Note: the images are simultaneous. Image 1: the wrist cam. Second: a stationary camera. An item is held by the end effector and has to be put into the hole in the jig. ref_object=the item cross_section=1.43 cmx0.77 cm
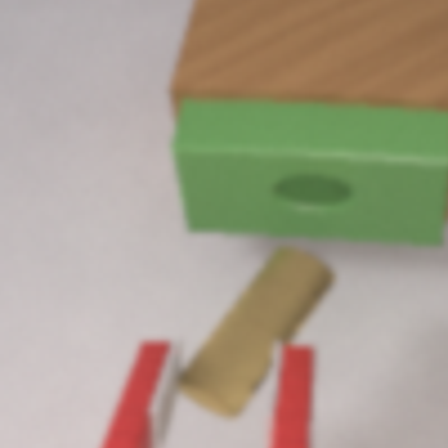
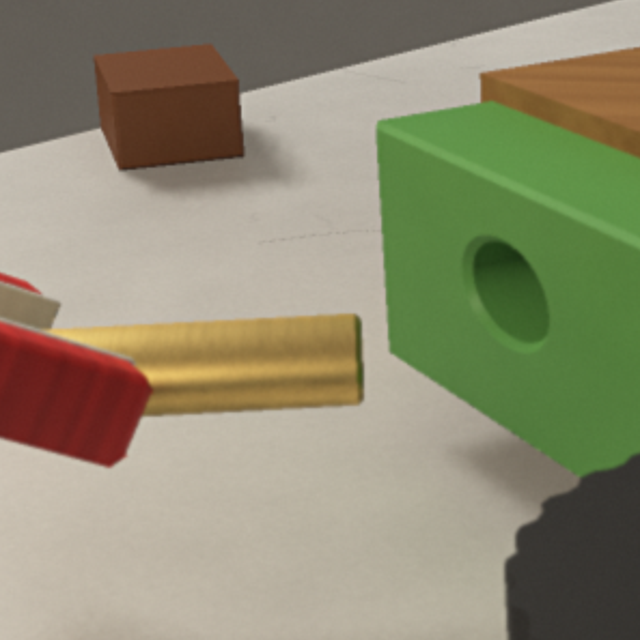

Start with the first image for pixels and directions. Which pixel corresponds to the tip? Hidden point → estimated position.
(307, 262)
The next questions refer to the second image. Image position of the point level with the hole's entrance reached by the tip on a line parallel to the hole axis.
(506, 326)
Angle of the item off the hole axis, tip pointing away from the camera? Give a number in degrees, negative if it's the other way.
-23
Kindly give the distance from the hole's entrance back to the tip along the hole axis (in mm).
15.8
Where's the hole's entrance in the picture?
(504, 293)
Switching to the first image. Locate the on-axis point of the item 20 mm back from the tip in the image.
(254, 333)
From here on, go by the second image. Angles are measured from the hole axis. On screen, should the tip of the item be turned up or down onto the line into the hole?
up
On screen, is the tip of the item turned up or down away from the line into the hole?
down
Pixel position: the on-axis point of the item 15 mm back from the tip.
(207, 366)
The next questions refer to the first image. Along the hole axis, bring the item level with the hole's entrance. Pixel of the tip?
(314, 204)
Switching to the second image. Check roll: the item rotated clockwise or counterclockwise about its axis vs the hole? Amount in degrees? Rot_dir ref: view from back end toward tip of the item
2 degrees clockwise
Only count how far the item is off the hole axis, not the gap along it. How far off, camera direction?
1.1 mm too far from the camera.
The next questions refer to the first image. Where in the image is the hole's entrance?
(313, 193)
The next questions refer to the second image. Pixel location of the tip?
(362, 358)
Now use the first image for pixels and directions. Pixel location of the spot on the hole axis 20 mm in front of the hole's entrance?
(304, 268)
